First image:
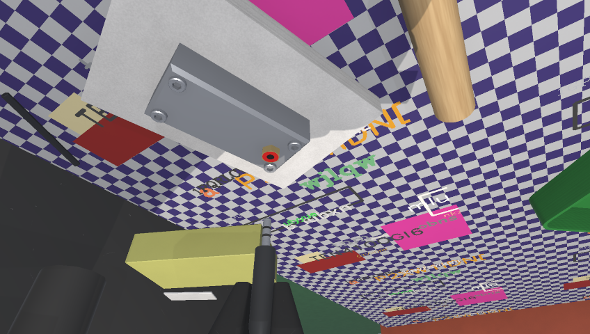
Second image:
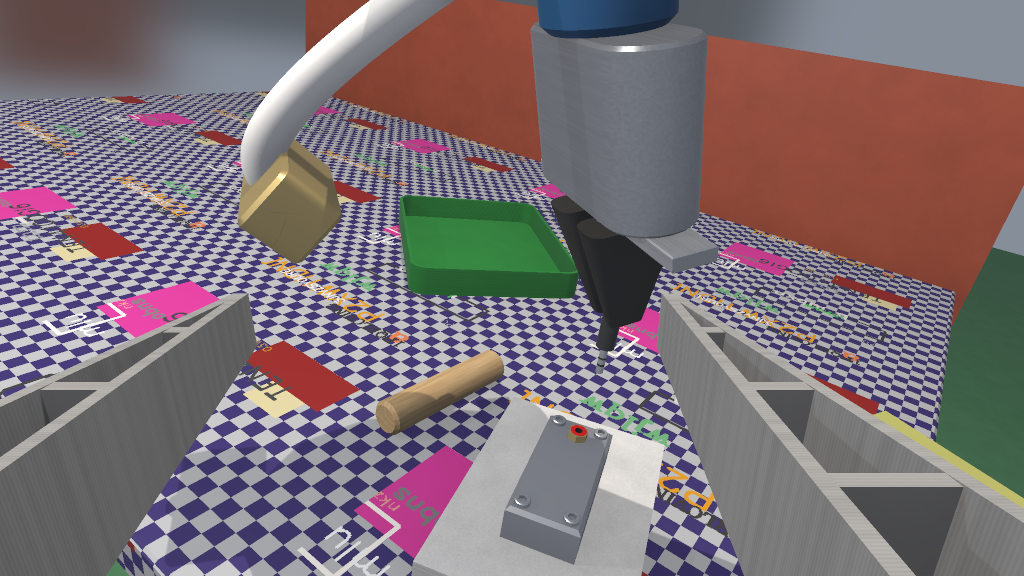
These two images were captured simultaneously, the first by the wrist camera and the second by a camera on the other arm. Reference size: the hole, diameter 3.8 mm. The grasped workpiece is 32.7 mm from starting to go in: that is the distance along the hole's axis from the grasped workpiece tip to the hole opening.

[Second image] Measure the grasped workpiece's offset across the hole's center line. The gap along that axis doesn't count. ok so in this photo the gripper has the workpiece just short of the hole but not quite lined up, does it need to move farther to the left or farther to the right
farther to the left
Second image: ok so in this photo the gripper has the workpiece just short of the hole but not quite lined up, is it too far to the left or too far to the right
too far to the right
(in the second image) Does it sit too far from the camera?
Yes.
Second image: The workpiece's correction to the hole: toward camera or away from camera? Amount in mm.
Toward camera, 1.9 mm.
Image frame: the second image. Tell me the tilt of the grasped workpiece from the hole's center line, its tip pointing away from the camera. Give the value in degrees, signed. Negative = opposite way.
0
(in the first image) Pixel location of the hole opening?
(270, 156)
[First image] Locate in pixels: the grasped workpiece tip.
(267, 219)
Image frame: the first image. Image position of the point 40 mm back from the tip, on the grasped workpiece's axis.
(261, 318)
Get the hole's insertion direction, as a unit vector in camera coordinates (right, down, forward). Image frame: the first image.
[0.00, -0.78, 0.63]
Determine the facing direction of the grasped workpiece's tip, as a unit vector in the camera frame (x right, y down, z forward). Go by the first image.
[0.00, -0.78, 0.63]
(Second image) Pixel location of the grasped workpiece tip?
(598, 372)
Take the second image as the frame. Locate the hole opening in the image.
(578, 430)
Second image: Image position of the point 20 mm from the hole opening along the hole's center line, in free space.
(586, 396)
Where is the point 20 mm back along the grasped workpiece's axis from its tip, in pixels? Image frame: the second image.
(607, 334)
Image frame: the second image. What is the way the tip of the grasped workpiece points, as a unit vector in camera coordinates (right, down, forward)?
[-0.14, 0.89, 0.43]
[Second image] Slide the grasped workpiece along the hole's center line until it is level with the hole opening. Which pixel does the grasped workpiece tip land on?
(585, 429)
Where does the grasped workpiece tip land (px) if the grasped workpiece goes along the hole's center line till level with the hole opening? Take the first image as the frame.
(271, 161)
